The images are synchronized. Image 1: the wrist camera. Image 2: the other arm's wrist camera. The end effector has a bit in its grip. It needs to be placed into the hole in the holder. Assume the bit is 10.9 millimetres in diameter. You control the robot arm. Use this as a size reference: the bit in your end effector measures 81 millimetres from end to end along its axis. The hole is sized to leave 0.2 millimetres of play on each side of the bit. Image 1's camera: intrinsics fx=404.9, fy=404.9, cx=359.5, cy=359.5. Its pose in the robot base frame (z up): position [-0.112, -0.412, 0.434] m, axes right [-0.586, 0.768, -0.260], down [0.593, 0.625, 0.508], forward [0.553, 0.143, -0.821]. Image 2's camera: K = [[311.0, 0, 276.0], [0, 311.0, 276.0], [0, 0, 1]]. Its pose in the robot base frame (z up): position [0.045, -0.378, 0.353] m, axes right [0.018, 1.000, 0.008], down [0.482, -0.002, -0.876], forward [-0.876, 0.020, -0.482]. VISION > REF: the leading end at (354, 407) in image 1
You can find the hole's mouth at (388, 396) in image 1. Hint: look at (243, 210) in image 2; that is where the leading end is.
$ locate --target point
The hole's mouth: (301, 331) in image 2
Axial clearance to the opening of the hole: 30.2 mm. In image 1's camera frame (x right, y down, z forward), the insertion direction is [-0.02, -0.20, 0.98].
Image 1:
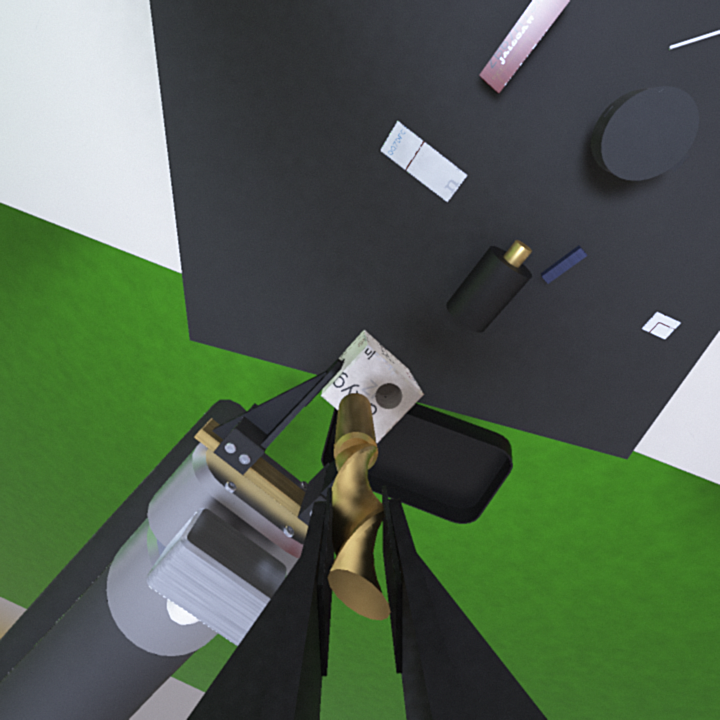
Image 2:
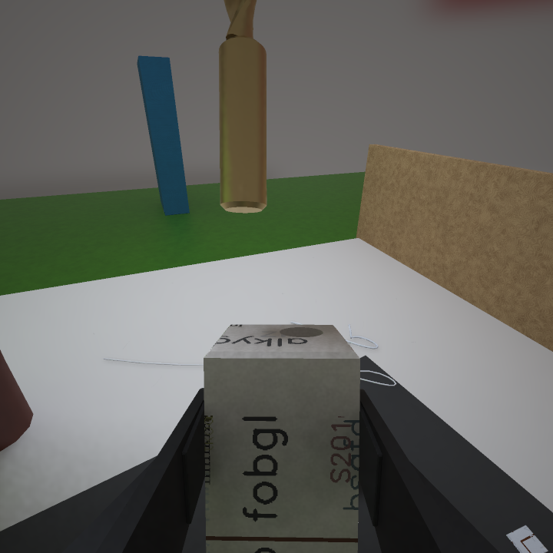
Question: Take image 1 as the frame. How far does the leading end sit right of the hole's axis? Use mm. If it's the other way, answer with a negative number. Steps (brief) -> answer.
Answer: Leading end at (354, 407), hole at (388, 396)
Gap along the axis ≈ 30.2 mm
Pushed straight in, it lands at (354, 384)
Its miss has a component of 31.9 px left
Scale that way ≈ 2.45 px/mm
Offset = 31.9 / 2.45 = 13.0 mm
So: -13.0
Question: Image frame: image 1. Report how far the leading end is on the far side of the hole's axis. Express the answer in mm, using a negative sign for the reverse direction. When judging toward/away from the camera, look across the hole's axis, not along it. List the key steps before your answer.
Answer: Image 1: leading end at (354, 407), hole at (388, 396)
Image 2: leading end at (243, 210), hole at (301, 331)
Let g be the gap along the axis, d the offset away from image 1's camera, and s the offset to the right in image 1
s ≈ -13.0 mm
In image 1 it looks 0.3 mm out along the axis: 0.3 g + 0.95 d + 0.12 s = 0.3
In image 2 it looks 28.0 mm out along the axis: 0.97 g - 0.13 d + 0.19 s = 28.0
Solving: g = 30.4 mm, d = -7.6 mm
So: -7.6
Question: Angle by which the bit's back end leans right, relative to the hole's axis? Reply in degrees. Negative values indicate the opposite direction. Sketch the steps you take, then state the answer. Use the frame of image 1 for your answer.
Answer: Leading end at (354, 407)
50 mm back along its center line: (356, 481)
If it were straight, that would be at (356, 481)
The difference has a component of 0.0 px right
At about 4.71 px/mm, that's 0.0 / 4.71 = 0.0 mm
Its back end leans asin(0.0 / 50) = 0° that way
So: 0
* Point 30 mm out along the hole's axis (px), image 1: (396, 421)
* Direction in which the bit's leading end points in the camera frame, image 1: [-0.02, -0.20, 0.98]
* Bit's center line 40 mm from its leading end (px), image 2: (242, 33)
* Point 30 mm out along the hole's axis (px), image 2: (301, 214)
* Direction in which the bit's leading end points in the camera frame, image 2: [0.00, 1.00, 0.05]
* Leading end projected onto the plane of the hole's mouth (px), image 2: (244, 337)
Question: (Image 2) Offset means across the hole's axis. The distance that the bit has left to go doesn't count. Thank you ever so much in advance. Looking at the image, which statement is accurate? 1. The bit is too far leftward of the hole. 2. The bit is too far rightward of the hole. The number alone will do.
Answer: 1
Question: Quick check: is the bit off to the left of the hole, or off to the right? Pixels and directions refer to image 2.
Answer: It's off to the left.
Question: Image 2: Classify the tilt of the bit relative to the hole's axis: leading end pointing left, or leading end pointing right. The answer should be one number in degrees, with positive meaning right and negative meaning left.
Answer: 0
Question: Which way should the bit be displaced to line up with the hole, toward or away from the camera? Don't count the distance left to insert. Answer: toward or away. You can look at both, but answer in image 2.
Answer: away
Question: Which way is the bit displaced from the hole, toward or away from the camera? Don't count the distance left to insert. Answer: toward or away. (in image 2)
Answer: toward
